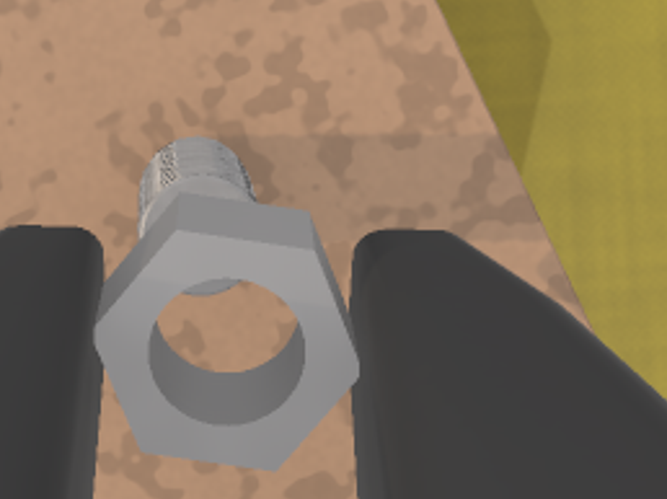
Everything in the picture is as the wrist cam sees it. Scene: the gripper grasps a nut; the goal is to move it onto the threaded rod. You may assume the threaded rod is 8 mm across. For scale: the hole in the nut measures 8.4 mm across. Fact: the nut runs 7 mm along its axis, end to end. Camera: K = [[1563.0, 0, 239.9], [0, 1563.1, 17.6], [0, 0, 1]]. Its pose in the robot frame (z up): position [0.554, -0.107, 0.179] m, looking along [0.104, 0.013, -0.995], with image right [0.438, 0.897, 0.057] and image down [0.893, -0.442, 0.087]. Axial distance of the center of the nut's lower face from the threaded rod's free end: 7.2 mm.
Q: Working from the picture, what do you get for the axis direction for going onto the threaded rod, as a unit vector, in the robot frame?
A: [0.00, 0.00, -1.00]

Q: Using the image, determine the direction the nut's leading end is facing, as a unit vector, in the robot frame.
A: [-0.08, 0.10, -0.99]

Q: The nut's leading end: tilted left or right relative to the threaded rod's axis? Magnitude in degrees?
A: right, 3.0°

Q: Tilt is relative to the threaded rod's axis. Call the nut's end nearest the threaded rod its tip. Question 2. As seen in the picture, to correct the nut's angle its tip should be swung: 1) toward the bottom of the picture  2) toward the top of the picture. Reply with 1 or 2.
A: 1

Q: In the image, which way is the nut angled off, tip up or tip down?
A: Tip up

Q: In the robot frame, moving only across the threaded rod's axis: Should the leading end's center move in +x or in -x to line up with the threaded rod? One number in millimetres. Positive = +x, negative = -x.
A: -2.7

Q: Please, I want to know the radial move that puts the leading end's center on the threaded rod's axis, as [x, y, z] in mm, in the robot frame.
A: [-2.7, -0.1, 0.0]

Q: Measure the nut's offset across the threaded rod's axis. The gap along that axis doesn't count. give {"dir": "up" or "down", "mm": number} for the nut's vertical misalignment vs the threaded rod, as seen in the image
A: {"dir": "down", "mm": 2.4}

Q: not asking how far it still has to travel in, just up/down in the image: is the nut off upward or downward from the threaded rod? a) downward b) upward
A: a

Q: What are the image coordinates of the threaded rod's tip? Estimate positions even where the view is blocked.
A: (201, 236)

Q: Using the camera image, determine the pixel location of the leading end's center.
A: (227, 304)

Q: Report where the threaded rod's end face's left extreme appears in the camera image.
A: (139, 237)

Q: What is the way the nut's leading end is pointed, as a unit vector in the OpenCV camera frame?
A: [-0.01, -0.20, 0.98]

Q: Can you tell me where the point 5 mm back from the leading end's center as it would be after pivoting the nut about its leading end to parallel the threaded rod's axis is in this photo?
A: (231, 329)

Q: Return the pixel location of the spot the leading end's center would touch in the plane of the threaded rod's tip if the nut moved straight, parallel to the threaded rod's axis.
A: (221, 273)
